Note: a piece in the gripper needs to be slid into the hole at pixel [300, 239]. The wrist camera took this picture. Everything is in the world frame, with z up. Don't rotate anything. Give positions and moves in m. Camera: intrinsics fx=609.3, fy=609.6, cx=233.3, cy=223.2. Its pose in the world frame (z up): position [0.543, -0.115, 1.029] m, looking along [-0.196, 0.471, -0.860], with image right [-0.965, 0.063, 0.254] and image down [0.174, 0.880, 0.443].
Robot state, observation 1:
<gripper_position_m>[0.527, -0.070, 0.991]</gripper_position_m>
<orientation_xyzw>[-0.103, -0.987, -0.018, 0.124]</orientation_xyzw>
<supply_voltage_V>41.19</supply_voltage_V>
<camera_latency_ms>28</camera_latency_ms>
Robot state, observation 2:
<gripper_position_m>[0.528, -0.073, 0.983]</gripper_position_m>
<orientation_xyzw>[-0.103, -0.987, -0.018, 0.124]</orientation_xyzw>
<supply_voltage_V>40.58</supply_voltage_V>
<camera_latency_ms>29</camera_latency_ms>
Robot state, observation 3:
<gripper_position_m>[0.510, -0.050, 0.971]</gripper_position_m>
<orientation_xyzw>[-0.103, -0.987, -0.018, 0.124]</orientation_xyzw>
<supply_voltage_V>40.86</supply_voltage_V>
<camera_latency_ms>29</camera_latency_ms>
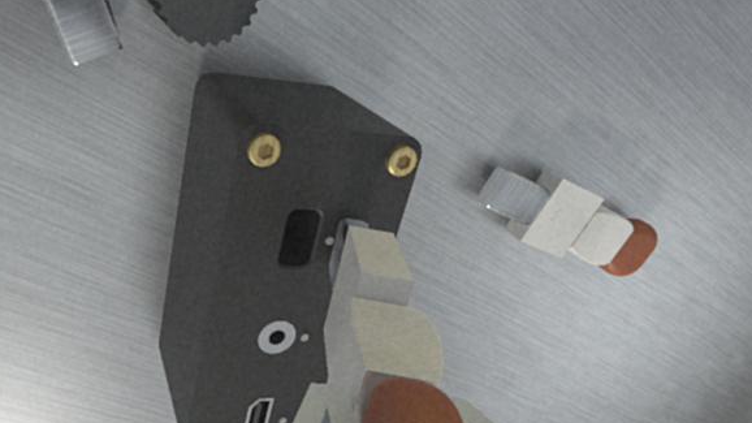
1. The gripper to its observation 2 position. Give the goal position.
[0.528, -0.073, 0.983]

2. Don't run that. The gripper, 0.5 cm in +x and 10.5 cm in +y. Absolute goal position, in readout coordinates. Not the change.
[0.515, 0.055, 0.971]

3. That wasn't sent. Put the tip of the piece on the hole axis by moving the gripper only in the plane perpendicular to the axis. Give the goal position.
[0.521, -0.053, 0.971]
